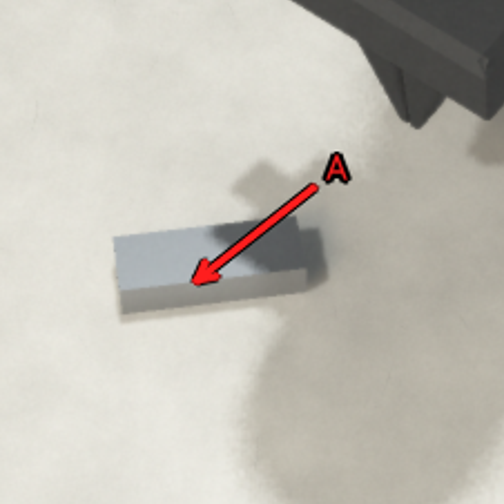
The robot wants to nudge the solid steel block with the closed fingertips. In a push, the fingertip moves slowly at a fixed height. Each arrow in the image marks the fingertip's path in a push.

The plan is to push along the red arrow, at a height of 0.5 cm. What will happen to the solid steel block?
It slides, and turns clockwise by about 45° (seen from above).
